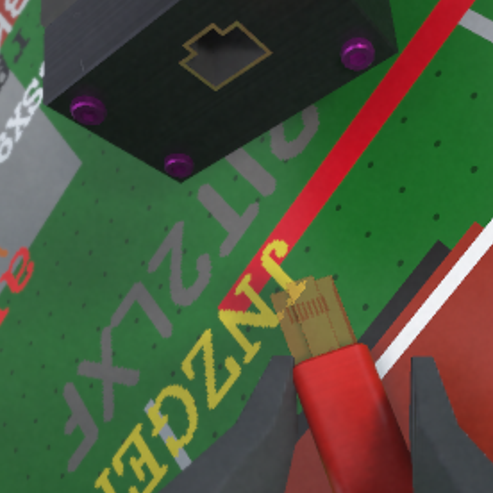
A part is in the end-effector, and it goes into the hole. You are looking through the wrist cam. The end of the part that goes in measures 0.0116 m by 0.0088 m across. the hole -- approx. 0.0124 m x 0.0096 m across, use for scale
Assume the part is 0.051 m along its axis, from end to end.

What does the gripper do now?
Swing the part's back end 13° to the left, pivoting on its tip. Turn it 33° anticlockwise, as seen from its back end. Move the part 9.5 mm to the left and 17.9 mm nearer to the camera. Then guide it straight in.
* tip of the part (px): (302, 291)
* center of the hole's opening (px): (225, 57)
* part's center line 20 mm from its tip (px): (338, 389)
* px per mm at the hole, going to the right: 5.8
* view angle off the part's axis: 65°
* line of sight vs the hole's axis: 45°
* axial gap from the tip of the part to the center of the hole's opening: 37.1 mm
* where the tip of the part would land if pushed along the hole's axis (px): (283, 126)
